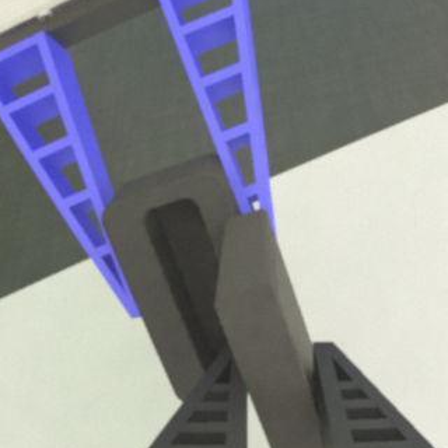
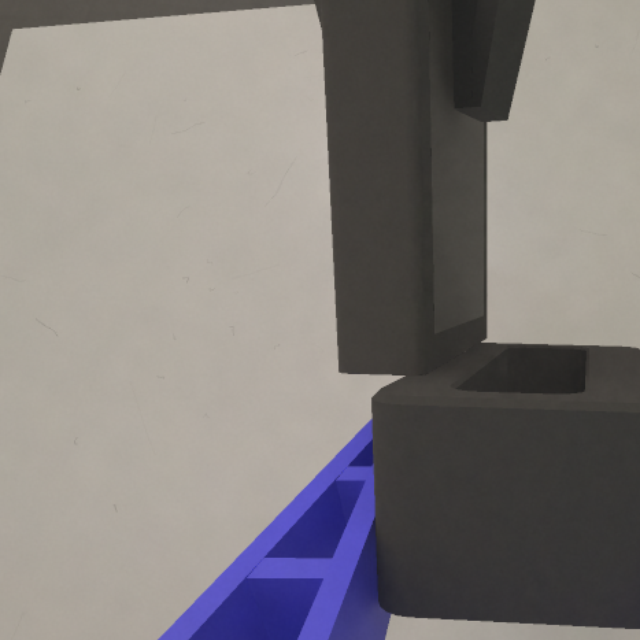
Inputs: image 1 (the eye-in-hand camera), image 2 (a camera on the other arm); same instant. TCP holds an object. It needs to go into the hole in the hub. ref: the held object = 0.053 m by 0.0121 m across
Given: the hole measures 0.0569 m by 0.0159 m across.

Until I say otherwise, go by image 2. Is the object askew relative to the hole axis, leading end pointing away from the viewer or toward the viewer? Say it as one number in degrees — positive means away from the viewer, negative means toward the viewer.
+1

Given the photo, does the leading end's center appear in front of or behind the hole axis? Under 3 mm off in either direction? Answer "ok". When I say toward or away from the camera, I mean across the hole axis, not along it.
Behind

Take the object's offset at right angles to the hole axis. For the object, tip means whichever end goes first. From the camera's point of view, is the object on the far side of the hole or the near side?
The far side

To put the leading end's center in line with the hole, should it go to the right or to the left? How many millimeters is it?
17.6 mm right

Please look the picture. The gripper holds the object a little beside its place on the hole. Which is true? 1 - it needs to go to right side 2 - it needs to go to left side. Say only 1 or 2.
1

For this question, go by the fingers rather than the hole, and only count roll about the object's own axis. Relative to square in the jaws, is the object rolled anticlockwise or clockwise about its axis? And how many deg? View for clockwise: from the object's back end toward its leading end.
18° anticlockwise

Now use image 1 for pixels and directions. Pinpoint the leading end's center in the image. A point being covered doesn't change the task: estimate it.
(274, 299)

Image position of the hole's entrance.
(202, 296)

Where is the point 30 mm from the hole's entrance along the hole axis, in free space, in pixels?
(195, 342)

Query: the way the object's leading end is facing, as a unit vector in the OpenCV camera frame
[-0.02, -0.30, 0.95]

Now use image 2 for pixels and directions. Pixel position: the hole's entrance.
(536, 362)

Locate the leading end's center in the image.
(429, 351)

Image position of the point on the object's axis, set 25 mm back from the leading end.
(426, 199)

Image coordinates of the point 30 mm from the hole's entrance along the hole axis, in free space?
(539, 163)

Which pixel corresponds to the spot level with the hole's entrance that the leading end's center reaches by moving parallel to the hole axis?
(429, 354)

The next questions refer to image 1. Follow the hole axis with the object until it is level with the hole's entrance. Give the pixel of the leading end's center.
(274, 299)
